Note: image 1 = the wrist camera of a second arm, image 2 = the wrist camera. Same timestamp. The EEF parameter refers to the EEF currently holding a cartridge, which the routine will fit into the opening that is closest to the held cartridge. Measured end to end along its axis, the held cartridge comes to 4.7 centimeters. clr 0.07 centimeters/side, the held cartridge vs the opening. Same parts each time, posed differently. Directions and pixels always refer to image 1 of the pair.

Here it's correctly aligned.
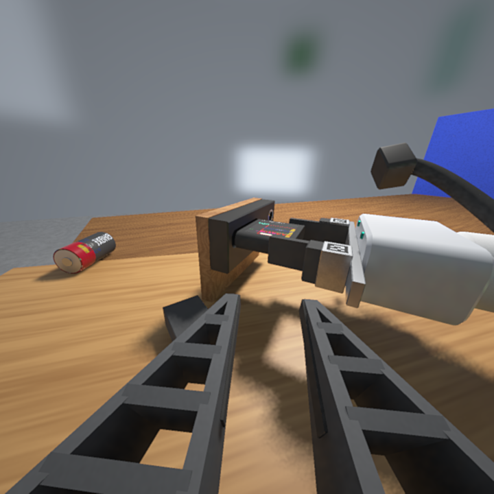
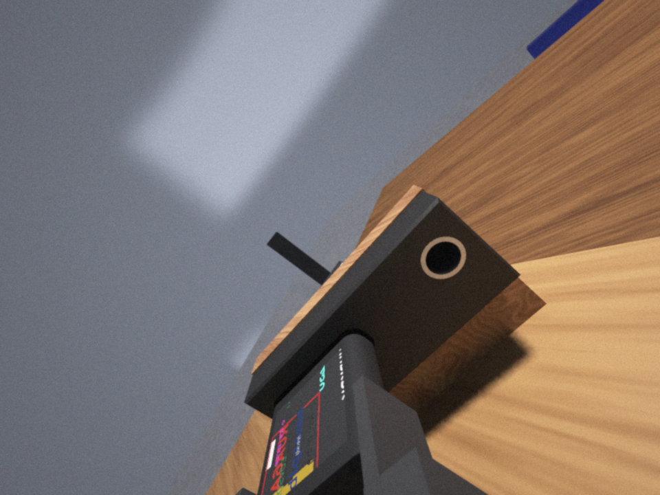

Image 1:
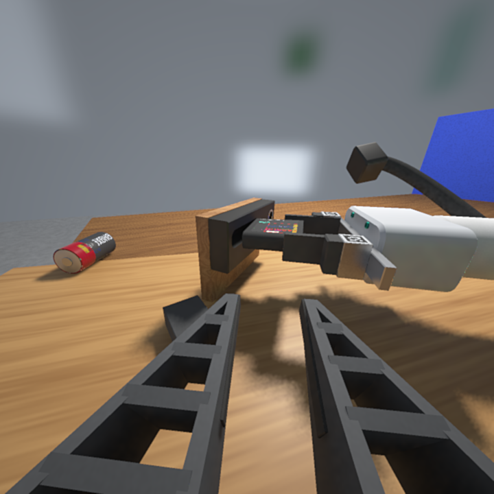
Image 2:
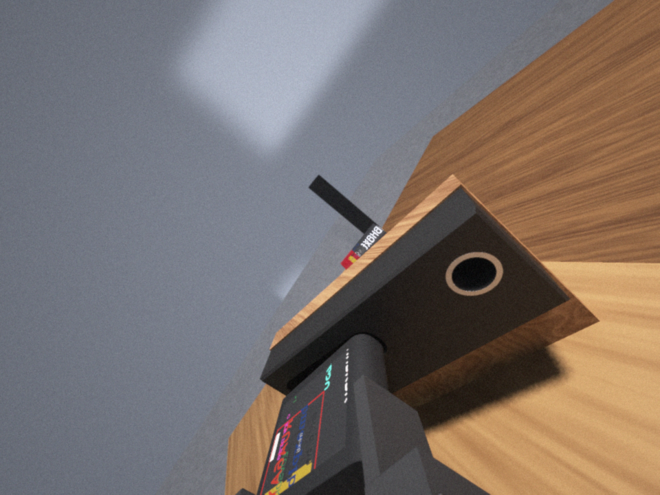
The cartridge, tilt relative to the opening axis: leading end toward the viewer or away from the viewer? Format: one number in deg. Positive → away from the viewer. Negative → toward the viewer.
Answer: -8
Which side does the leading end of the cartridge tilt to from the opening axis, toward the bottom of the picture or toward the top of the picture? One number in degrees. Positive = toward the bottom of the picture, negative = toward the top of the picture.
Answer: 6
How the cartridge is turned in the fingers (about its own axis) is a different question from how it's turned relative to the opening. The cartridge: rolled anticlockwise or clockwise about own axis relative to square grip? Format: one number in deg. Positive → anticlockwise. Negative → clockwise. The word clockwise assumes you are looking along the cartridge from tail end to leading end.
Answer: 0
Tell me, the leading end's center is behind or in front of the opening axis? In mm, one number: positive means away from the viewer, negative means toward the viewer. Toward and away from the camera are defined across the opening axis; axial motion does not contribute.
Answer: 0
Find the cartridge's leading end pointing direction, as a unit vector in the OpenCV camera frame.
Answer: [-0.96, -0.08, 0.26]

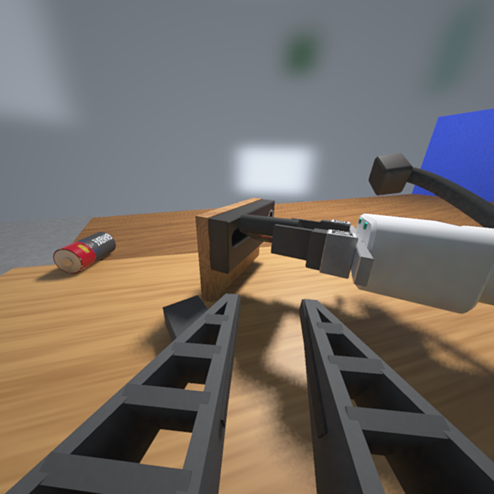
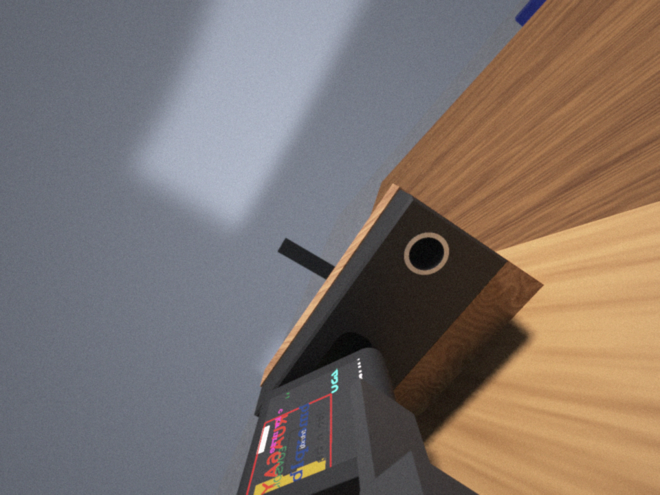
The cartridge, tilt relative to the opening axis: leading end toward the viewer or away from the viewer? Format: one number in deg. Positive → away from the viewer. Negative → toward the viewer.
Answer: 0
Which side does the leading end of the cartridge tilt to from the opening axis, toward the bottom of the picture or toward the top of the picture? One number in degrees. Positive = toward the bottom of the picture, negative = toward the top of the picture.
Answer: 2
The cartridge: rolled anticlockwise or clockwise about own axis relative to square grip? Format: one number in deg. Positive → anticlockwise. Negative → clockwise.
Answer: -21
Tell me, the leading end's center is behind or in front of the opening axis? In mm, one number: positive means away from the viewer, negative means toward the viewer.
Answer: 2
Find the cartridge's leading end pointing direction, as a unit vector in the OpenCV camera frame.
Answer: [-0.91, -0.16, 0.39]

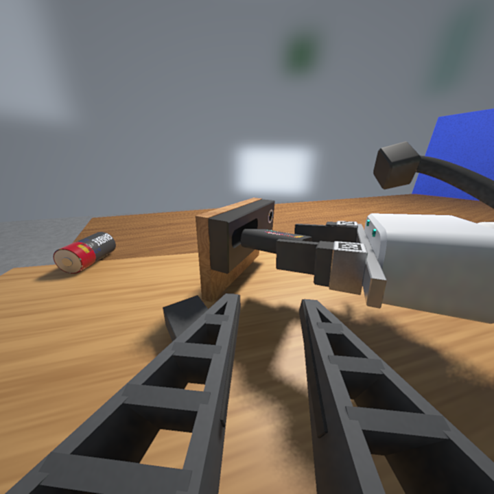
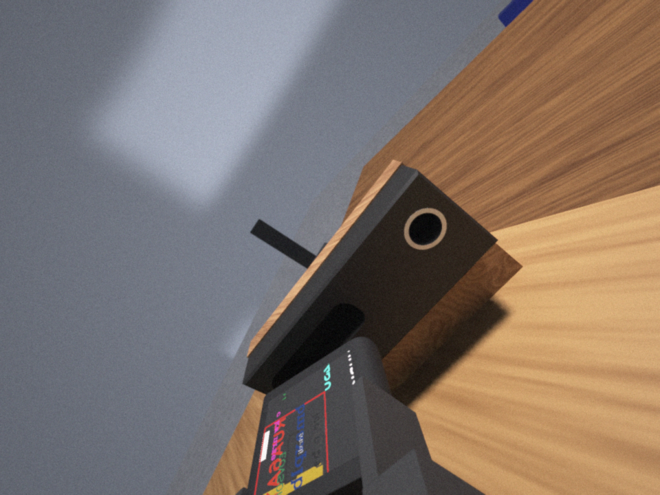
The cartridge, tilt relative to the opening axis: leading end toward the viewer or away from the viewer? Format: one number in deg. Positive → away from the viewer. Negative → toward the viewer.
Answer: 2
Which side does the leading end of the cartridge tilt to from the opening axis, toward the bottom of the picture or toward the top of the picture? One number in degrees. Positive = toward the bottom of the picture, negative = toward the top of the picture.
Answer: 0
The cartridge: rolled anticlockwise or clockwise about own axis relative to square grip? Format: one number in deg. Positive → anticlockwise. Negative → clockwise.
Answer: -12
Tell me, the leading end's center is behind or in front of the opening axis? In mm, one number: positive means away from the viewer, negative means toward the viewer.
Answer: -2
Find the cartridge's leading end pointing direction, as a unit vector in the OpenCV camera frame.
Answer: [-0.89, -0.19, 0.42]
